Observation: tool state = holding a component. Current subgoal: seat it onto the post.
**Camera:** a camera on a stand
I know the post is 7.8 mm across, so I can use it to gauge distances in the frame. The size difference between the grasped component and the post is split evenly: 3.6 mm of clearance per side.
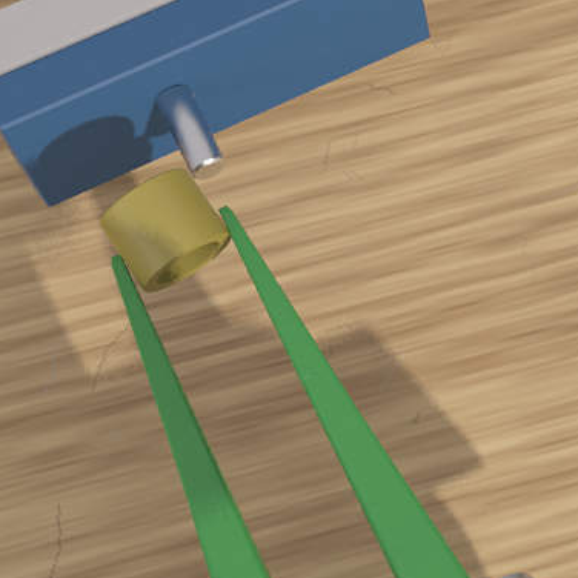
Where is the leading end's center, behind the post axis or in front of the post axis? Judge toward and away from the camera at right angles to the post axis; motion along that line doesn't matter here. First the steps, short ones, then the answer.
Leading end at (143, 197), post at (209, 170)
Gap along the axis ≈ 4.1 mm
Pushed straight on, it lands at (136, 181)
Its miss has a component of 20.1 px toward the viewer
Scale that way ≈ 2.14 px/mm
Offset = 20.1 / 2.14 = 9.4 mm
Final answer: in front
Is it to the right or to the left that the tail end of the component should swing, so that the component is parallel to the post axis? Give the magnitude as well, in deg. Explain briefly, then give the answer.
Leading end at (143, 197)
10 mm back along its center line: (170, 236)
If it were straight, that would be at (162, 236)
The difference has a component of 7.2 px to the right
At about 4.95 px/mm, that's 7.2 / 4.95 = 1.5 mm
Its tail end leans asin(1.5 / 10) = 9° that way, so its leading end points to the left
Final answer: 9° left
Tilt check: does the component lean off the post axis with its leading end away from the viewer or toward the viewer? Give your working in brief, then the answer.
Leading end at (143, 197)
10 mm back along its center line: (170, 236)
If it were straight, that would be at (162, 236)
The difference has a component of 4.0 px away from the viewer
At about 2.08 px/mm, that's 4.0 / 2.08 = 1.9 mm
Its tail end leans asin(1.9 / 10) = 11° that way, so its leading end points toward the viewer
Final answer: toward
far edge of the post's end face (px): (212, 176)
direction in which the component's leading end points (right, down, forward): [-0.58, -0.81, 0.12]
